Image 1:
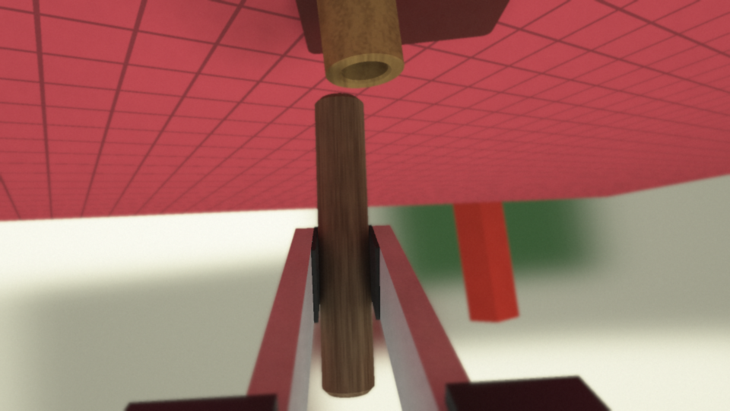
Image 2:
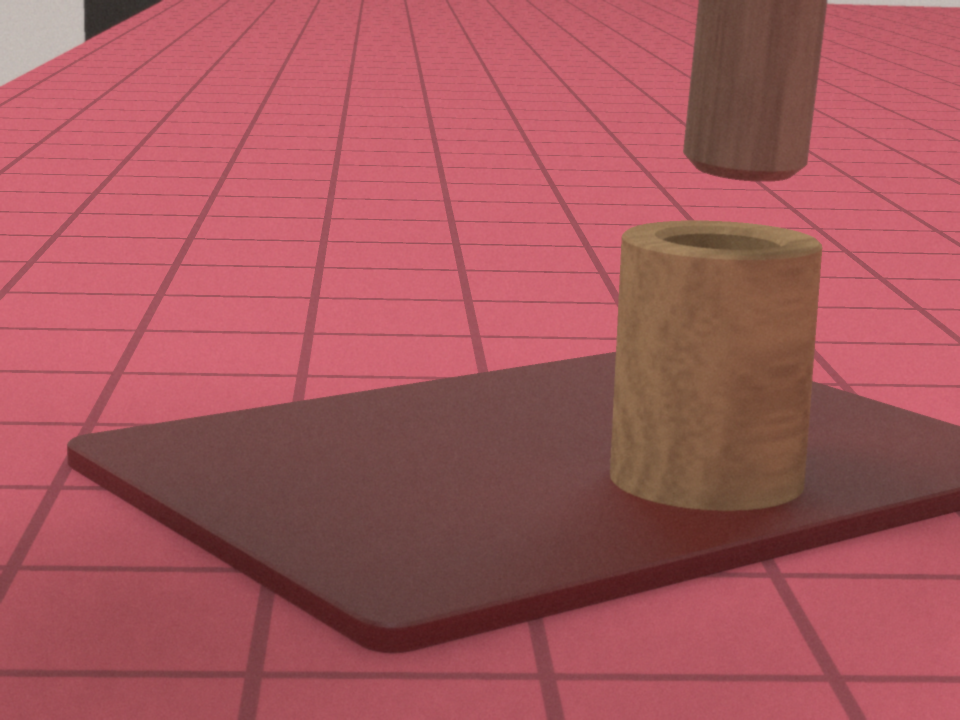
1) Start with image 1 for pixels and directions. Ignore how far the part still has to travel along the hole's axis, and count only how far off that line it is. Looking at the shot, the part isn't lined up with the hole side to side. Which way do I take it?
Right
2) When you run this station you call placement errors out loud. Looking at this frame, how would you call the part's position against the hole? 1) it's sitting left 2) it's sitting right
1
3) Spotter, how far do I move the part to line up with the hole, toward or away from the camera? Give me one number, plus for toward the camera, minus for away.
-6 mm
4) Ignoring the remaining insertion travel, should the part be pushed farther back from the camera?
Yes.
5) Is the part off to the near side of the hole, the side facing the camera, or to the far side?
near
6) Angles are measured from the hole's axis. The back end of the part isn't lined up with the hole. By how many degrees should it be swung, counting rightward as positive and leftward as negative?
+5°
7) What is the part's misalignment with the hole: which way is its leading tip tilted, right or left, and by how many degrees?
Right, 5 degrees
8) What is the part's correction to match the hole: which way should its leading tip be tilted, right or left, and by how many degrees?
Left, 5 degrees
